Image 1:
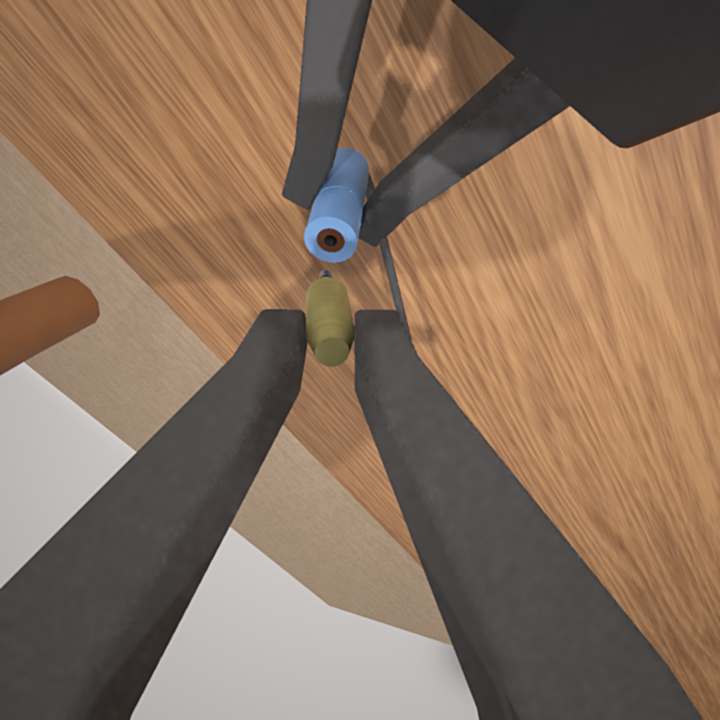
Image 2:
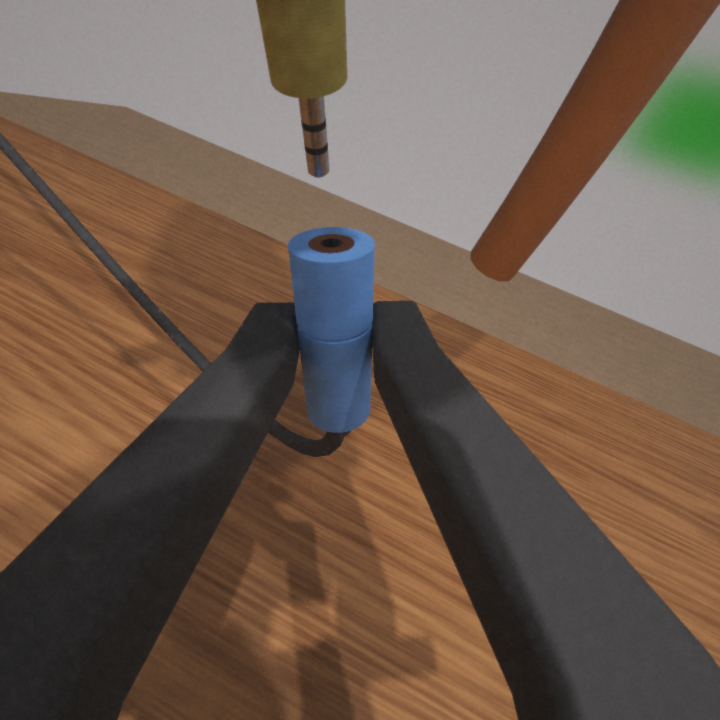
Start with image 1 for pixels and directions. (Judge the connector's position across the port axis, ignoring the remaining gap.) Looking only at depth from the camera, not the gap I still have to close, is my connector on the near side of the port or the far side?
It's on the far side.

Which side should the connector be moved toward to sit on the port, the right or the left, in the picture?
left

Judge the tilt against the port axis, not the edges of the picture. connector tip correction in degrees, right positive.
6

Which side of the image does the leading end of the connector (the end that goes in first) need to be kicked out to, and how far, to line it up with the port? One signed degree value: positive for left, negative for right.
-6°

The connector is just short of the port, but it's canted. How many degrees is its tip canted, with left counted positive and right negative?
+6°

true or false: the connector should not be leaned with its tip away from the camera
true

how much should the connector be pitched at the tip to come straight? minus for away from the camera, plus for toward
+20°

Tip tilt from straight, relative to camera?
20° away from the camera.
